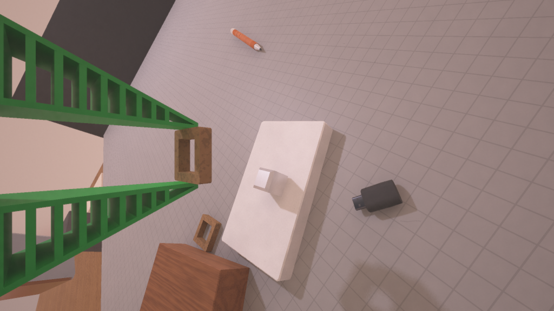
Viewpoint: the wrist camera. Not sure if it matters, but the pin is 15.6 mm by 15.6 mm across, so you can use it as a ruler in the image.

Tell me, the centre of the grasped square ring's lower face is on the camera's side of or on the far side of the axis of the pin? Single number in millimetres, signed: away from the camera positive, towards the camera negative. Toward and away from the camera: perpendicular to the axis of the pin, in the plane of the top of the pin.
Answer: 3.3
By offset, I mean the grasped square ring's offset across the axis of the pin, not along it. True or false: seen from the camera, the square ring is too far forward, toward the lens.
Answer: False
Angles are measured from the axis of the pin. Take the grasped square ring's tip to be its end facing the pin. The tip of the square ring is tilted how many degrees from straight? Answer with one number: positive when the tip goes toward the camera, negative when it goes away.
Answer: -4°
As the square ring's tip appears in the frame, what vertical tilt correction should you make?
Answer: Tip tilted down
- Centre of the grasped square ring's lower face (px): (198,155)
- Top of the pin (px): (261,178)
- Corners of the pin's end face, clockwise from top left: (258,169), (270,172), (264,188), (253,184)
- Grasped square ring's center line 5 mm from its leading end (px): (189,155)
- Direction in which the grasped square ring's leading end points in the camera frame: [0.66, 0.00, 0.75]
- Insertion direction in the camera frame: [0.63, 0.32, 0.70]
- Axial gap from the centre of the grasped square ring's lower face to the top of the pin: 48.3 mm
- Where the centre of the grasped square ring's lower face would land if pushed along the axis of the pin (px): (258,177)
